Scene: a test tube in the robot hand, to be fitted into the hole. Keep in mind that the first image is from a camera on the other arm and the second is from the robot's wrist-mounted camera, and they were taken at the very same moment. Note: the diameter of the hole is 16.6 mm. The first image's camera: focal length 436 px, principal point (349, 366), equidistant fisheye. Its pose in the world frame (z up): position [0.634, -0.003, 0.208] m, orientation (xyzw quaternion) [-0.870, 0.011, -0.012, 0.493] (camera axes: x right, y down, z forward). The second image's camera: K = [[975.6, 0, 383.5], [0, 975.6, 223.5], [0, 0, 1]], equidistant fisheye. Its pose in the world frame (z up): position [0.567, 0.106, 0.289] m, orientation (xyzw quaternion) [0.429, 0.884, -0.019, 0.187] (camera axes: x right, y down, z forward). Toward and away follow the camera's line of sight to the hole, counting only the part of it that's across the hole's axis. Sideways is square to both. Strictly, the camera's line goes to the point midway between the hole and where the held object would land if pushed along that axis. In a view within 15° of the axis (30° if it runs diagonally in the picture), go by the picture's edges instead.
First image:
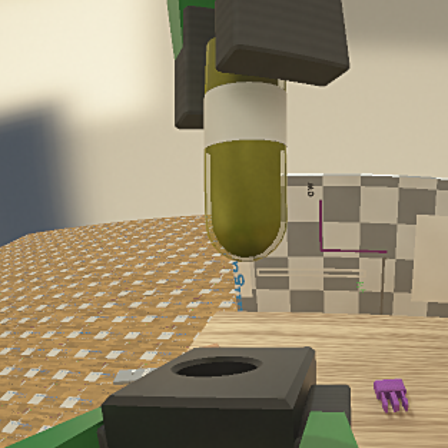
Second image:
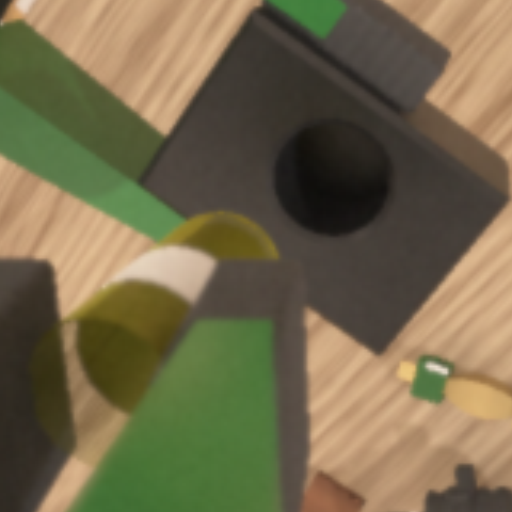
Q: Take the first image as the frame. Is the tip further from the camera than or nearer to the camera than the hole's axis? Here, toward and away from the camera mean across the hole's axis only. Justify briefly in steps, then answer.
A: The first image: tip at (247, 261), hole at (216, 365)
The second image: tip at (236, 256), hole at (329, 182)
Let g be the gap along the axis, d the offset away from the first image's camera, and s the offset to the right in the first image
s ≈ 6.7 mm
In the first image it looks 18.1 mm out along the axis: 0.98 g + 0.21 d - 0.01 s = 18.1
In the second image it looks -5.9 mm across the axis (right is positive): 0.99 d + 0.13 s = -5.9
Solving: g = 20.0 mm, d = -6.8 mm
=> Nearer
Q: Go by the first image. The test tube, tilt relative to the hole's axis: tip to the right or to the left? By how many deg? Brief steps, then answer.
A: Tip at (247, 261)
30 mm back along its center line: (245, 99)
If it were straight, that would be at (250, 103)
The difference has a component of 5.2 px to the left
At about 5.5 px/mm, that's 5.2 / 5.5 = 0.9 mm
Its back end leans asin(0.9 / 30) = 2° that way, so its tip points to the right
=> 2° right
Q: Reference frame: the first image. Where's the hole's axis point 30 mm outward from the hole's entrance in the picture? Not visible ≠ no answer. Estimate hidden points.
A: (211, 212)
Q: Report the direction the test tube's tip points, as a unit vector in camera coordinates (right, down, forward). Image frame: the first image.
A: [0.01, 0.96, 0.29]
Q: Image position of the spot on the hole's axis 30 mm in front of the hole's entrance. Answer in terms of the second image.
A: (289, 257)
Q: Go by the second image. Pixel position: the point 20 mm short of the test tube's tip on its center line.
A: (182, 312)
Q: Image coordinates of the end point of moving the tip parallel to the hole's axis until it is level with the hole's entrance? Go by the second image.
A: (269, 207)
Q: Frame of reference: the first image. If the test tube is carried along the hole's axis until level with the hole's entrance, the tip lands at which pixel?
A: (251, 371)
